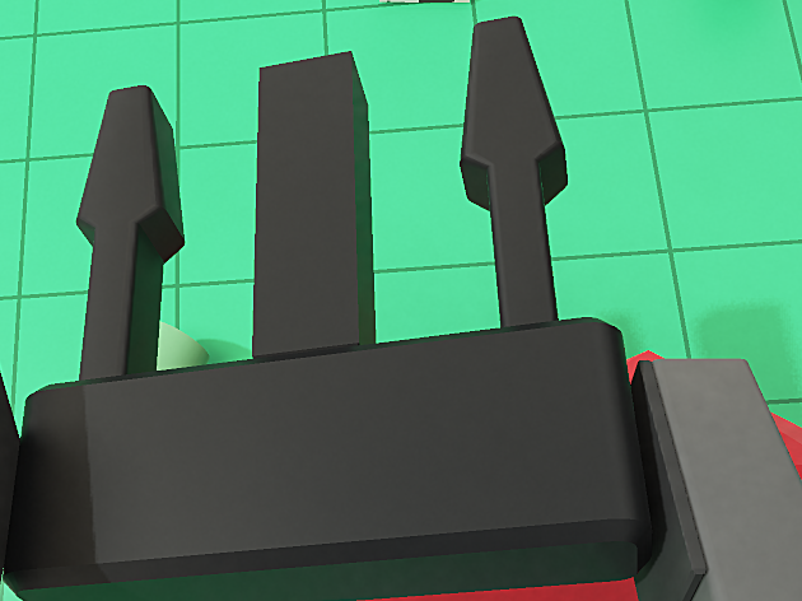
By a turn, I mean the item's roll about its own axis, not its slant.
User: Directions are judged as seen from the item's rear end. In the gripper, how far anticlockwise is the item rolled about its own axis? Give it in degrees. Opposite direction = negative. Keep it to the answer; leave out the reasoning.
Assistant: +15
